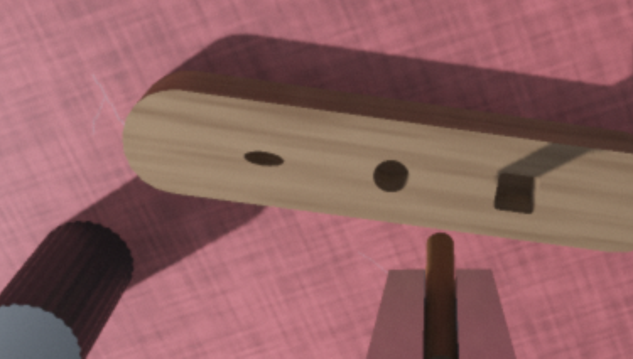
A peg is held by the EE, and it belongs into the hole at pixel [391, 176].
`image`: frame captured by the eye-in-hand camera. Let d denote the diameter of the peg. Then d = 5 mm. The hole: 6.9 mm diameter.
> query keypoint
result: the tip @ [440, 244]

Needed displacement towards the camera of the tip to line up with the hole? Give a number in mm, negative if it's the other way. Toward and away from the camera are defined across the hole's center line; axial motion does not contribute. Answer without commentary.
8
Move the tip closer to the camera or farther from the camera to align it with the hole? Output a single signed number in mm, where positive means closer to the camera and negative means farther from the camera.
8
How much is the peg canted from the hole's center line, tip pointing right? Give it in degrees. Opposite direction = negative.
0
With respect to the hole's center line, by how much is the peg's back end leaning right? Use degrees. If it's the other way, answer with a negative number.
0
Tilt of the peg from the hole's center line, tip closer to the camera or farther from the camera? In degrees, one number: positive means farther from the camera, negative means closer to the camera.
0
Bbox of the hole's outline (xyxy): [373, 159, 409, 192]
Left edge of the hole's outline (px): [373, 175]
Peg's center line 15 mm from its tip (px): [440, 300]
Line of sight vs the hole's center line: 30°
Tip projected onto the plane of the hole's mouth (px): [440, 213]
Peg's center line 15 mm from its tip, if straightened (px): [440, 300]
